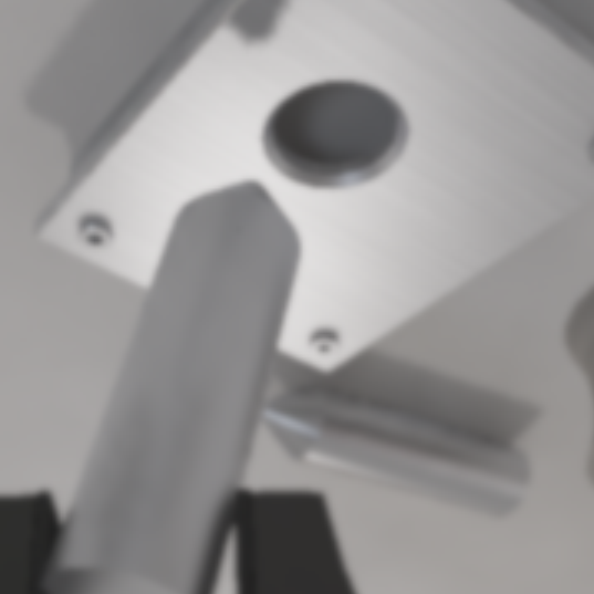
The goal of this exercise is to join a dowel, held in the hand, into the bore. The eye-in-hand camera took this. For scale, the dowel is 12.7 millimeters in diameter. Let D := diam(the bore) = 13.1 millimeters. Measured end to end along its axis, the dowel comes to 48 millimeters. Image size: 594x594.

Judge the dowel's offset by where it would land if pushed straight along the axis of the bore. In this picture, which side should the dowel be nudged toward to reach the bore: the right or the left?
It should be nudged toward the right.

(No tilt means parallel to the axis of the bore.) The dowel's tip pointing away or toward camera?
away

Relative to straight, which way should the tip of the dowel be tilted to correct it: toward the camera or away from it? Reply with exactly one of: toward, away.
toward

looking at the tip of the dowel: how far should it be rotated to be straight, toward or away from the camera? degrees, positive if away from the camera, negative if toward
-7°

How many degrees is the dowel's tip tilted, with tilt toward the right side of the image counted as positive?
10°

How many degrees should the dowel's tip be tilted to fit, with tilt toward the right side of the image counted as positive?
-10°

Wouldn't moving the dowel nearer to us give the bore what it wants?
No

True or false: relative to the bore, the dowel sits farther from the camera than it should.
False
